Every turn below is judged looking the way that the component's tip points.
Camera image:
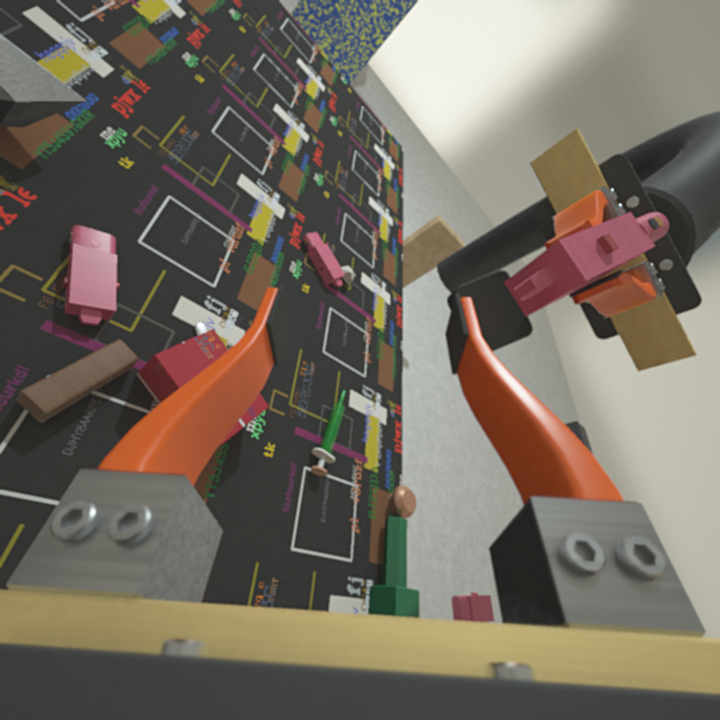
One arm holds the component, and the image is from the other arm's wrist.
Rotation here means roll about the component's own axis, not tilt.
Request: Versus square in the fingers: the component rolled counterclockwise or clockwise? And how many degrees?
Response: 7° clockwise

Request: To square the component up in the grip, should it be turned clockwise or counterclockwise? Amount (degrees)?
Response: 7° counterclockwise
